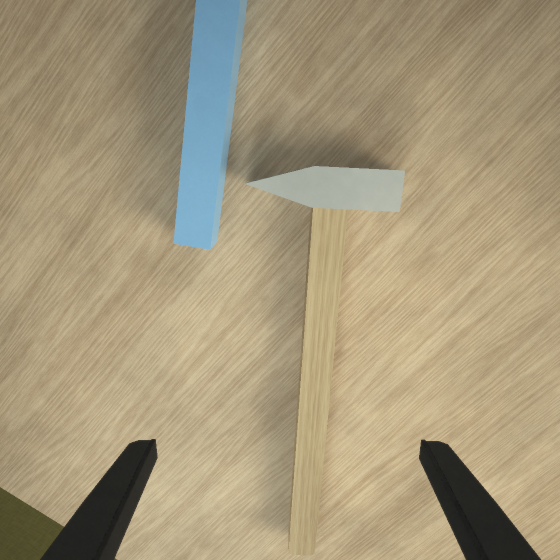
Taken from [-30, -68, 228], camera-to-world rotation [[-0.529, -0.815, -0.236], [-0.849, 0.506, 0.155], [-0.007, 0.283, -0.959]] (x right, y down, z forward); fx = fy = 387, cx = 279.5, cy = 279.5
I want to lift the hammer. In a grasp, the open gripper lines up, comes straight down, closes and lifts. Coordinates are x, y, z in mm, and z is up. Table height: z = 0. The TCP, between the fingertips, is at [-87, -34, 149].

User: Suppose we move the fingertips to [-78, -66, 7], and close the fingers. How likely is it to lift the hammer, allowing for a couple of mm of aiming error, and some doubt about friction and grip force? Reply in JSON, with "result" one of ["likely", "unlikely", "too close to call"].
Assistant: {"result": "likely"}

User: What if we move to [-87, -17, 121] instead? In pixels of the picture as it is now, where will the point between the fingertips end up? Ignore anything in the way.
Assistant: [243, 408]

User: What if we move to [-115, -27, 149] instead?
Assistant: [319, 534]

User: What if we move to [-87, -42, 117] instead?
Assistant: [309, 366]

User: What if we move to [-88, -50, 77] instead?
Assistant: [321, 312]
